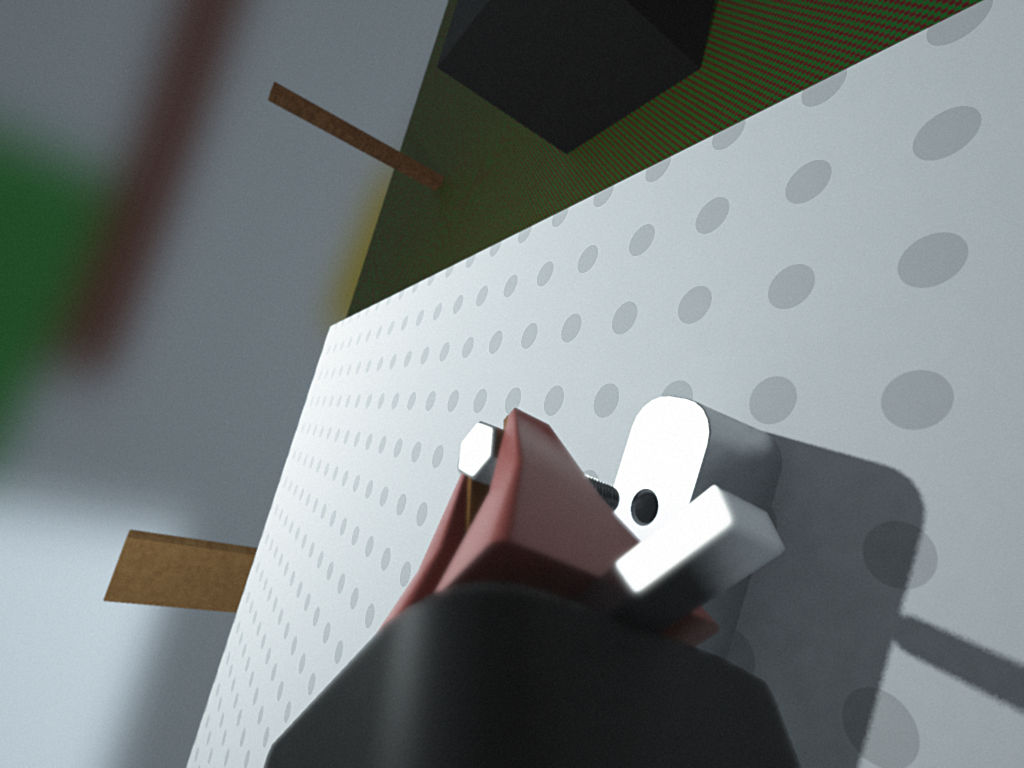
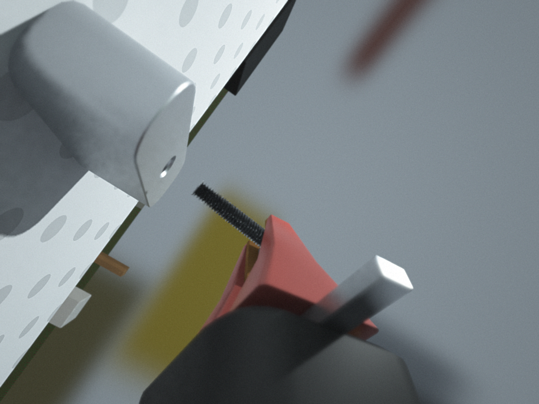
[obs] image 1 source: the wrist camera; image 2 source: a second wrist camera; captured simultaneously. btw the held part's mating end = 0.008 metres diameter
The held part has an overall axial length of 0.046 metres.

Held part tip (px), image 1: (609, 500)
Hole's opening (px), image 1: (644, 506)
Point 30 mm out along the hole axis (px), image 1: (563, 484)
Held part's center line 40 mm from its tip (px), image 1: (495, 456)
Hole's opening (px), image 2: (168, 166)
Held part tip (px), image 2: (196, 187)
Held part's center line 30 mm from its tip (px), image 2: (252, 230)
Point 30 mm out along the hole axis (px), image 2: (230, 206)
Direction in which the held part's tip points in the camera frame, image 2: [-0.76, -0.62, -0.21]
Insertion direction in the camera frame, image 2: [-0.82, -0.55, -0.16]
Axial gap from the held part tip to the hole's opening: 14 mm
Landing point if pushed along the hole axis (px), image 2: (166, 167)
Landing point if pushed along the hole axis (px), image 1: (645, 510)
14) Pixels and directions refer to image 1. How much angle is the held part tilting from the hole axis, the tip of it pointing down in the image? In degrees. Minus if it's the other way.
4
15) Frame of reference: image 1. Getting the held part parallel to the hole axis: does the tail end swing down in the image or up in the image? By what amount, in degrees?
Down, 4°
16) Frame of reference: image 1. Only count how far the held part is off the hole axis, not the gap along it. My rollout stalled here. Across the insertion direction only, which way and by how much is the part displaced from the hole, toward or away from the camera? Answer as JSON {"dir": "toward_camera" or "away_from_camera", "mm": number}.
{"dir": "toward_camera", "mm": 1}
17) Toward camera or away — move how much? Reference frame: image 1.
1 mm away from the camera.
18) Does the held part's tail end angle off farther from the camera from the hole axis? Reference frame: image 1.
No
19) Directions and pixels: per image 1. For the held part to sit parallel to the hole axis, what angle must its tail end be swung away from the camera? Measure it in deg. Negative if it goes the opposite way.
5
